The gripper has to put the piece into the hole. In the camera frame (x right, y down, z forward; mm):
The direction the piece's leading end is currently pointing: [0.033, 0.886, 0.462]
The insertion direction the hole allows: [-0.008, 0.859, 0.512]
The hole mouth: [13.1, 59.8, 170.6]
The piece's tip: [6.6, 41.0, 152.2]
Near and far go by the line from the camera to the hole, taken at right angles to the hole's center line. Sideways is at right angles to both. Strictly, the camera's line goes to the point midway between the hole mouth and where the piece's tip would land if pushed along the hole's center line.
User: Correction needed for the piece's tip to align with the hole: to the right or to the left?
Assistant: right
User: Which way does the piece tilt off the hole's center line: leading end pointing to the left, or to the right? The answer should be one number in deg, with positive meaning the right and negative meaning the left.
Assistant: 3
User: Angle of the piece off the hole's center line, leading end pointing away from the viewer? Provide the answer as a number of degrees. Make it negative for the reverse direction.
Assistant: -3
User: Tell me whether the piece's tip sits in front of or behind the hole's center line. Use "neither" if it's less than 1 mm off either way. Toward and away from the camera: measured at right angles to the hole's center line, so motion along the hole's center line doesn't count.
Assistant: in front
